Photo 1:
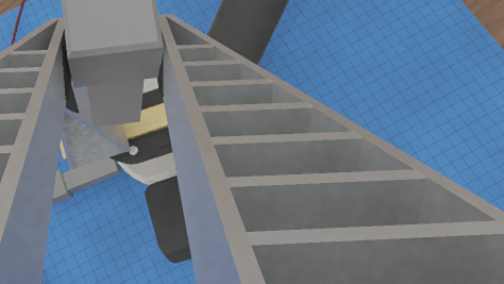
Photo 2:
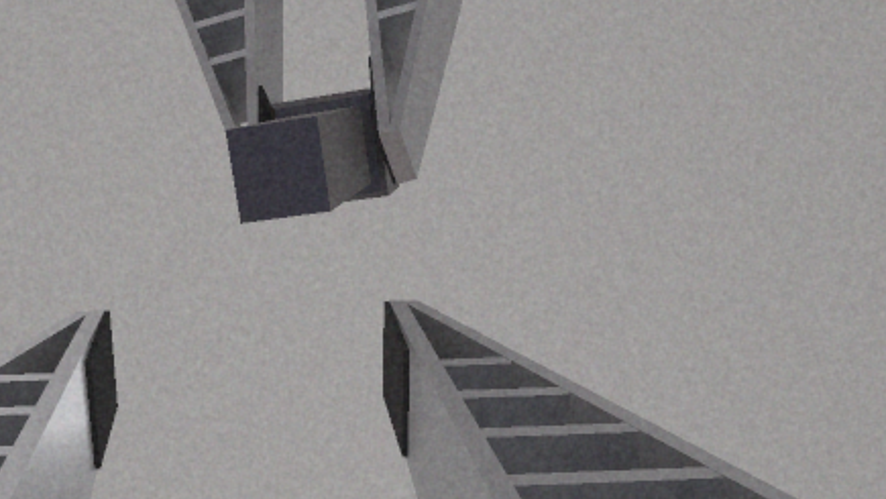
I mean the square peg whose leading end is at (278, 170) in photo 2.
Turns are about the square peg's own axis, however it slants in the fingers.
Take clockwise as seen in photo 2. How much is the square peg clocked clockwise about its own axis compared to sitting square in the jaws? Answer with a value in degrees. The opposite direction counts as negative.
+5

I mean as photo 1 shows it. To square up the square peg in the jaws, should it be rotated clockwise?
yes

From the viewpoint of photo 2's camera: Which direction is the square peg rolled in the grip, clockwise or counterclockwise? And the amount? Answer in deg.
clockwise, 5 deg
